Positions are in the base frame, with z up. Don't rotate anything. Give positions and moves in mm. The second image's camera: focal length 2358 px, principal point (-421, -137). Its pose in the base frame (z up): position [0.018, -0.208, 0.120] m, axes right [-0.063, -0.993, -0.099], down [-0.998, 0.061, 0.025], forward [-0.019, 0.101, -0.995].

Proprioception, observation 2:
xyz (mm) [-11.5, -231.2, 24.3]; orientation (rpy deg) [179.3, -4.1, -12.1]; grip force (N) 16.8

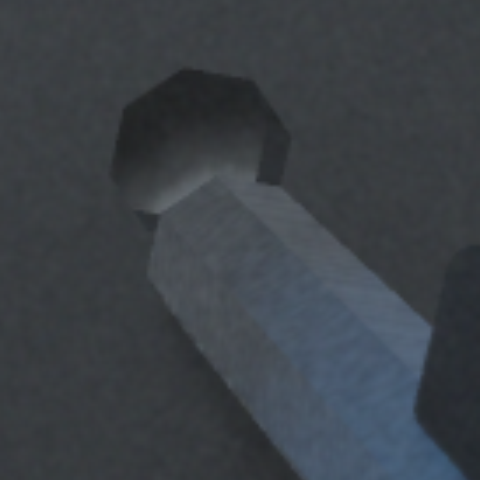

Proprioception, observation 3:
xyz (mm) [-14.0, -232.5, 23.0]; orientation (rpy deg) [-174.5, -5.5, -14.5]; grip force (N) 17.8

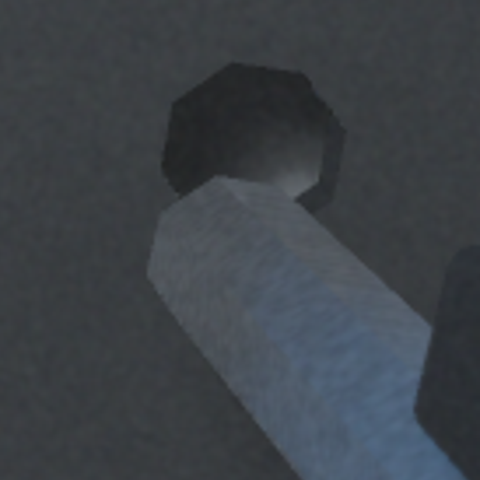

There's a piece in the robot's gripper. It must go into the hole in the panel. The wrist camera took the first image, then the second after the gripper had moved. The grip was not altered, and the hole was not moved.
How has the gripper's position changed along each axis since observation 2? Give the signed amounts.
[-2.5, -1.3, -1.3]

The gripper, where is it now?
[-14.0, -232.5, 23.0]

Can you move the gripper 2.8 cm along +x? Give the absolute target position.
[14.0, -232.5, 23.0]

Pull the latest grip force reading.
17.8 N
